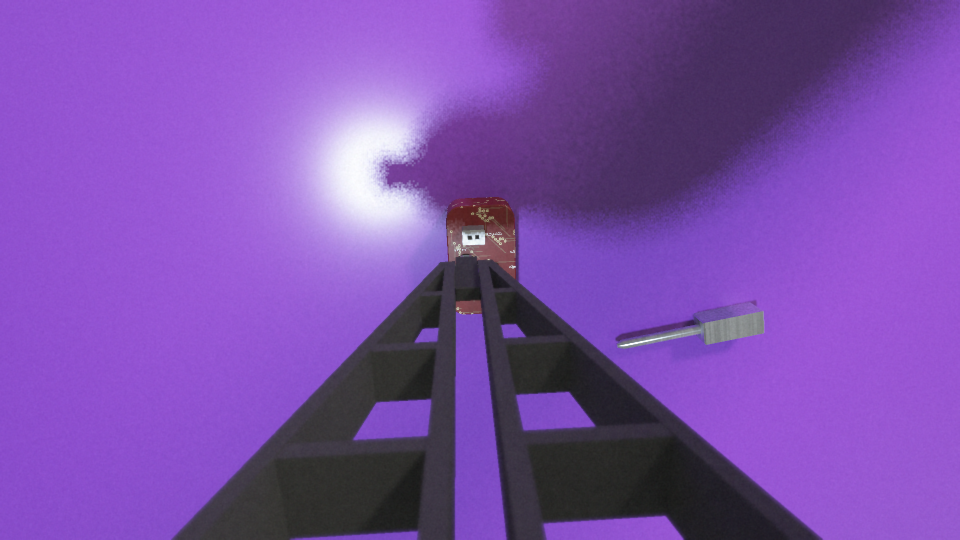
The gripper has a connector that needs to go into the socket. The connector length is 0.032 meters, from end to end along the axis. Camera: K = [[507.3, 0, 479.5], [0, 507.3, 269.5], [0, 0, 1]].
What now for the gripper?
Shift the connector 2.9 mm right. Then guide it straight in.
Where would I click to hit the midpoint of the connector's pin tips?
[466, 256]
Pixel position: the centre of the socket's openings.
[473, 237]
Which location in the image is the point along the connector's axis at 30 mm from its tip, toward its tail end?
[467, 291]
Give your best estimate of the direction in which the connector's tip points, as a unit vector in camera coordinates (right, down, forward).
[-0.04, -0.31, 0.95]
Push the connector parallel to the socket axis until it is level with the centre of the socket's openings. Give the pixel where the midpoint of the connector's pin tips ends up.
[465, 238]
